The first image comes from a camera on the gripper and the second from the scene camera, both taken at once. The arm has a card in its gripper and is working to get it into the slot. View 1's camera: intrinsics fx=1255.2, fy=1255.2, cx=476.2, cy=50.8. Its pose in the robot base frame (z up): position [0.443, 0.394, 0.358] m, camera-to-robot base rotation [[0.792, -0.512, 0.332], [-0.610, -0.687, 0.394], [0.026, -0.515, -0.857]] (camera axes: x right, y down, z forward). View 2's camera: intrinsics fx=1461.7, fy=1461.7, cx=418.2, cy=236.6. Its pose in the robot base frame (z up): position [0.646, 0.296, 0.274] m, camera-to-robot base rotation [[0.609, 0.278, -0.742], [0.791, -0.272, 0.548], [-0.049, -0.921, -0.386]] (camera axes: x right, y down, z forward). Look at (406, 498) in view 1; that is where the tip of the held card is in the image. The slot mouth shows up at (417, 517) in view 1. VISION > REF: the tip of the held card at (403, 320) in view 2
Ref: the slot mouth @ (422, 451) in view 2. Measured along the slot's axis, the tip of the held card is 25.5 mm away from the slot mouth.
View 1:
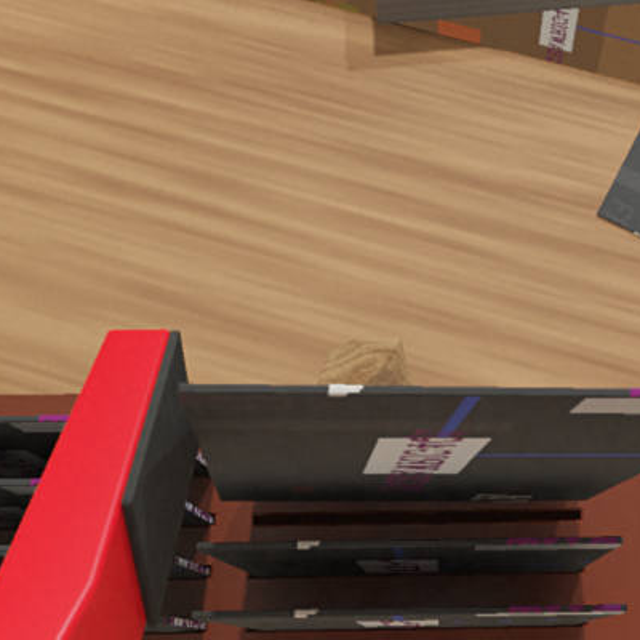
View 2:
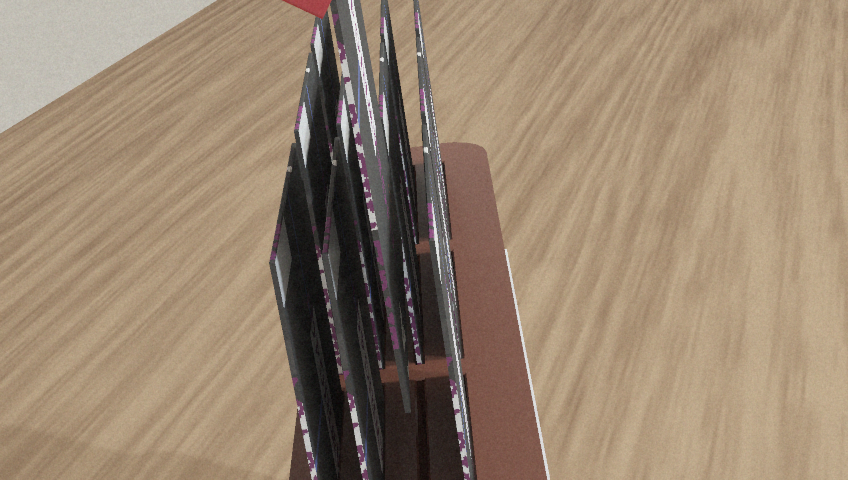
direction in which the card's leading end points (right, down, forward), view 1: [-0.14, 0.43, 0.89]

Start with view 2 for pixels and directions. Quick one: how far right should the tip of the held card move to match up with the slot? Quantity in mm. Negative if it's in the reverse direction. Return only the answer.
-0.3
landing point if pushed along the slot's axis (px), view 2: (424, 447)
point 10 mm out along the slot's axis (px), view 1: (416, 511)
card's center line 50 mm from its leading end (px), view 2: (355, 52)
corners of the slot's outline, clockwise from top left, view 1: (257, 514), (576, 510), (576, 520), (256, 524)

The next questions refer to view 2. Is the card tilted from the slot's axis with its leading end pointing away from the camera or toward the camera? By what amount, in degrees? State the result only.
away, 6 deg

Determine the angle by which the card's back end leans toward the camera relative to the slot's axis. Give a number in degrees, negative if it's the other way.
6

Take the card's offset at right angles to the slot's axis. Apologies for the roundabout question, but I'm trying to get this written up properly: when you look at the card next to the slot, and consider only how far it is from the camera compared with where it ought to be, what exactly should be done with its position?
Move it closer to the camera

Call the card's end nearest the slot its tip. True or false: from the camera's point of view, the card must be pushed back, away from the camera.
False
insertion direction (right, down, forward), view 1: [-0.03, 0.43, 0.90]
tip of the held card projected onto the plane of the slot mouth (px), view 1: (409, 515)
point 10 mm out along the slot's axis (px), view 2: (415, 402)

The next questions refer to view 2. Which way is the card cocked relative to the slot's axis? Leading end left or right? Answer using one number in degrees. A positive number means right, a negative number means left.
1

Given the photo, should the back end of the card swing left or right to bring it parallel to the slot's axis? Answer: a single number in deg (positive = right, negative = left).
1
